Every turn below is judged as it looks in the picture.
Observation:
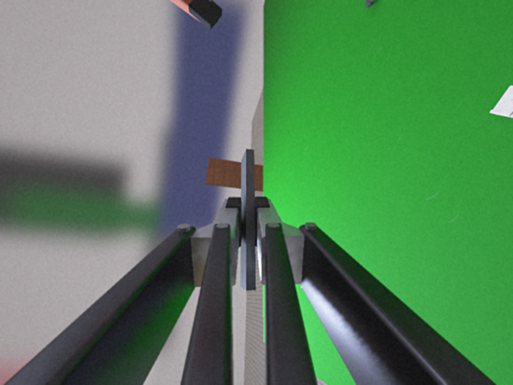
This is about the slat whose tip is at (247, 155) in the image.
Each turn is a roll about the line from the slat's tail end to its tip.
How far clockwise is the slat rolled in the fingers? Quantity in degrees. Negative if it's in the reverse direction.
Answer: 12
